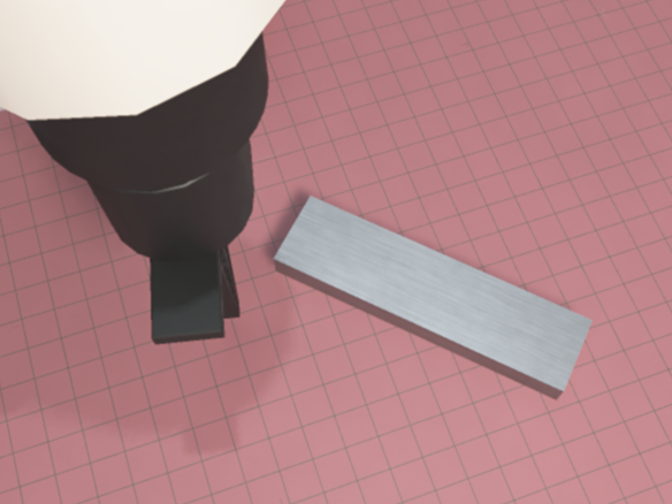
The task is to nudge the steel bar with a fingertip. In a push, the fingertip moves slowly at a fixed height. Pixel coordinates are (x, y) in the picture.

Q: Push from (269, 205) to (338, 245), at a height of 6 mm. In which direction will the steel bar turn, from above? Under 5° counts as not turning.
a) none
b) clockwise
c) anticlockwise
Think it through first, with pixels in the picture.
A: In the picture, it goes mostly right.
The center of mass is at (429, 295).
The push's line passes through the center of mass.
Pushing right, through the center of mass, slides it with almost no turn.
Answer: a
